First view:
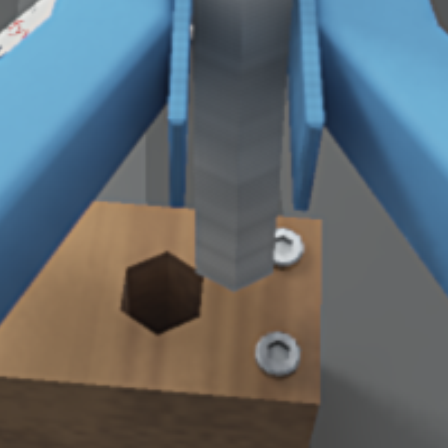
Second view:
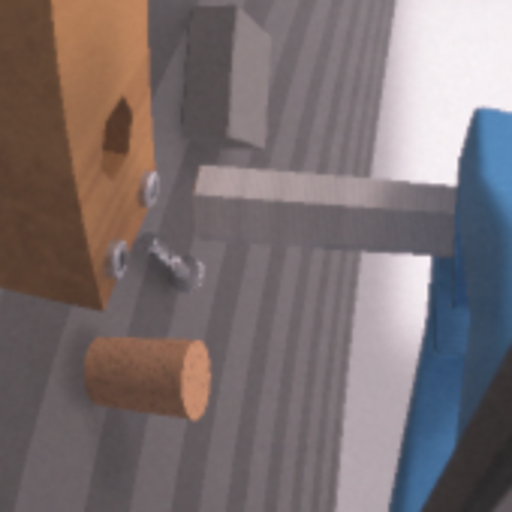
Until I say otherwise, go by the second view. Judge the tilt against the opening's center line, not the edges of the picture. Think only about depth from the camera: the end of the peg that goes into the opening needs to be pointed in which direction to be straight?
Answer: Away from the camera

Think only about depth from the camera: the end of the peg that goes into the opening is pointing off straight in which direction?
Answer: Toward the camera

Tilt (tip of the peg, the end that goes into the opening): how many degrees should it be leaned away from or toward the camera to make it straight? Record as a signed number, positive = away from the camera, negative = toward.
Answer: 3.3°

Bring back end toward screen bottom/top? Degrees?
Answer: Toward screen bottom, 5.7°

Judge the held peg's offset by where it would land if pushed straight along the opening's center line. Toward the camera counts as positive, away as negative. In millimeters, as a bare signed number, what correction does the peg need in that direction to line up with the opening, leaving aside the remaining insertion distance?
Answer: 6.3

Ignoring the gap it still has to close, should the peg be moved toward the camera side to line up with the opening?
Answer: Yes

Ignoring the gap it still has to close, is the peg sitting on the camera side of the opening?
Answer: No

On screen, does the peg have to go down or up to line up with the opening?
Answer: Up

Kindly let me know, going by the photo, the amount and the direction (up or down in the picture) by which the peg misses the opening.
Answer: Down, 6.7 mm

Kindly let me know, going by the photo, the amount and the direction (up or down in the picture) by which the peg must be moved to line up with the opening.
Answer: Up, 6.7 mm
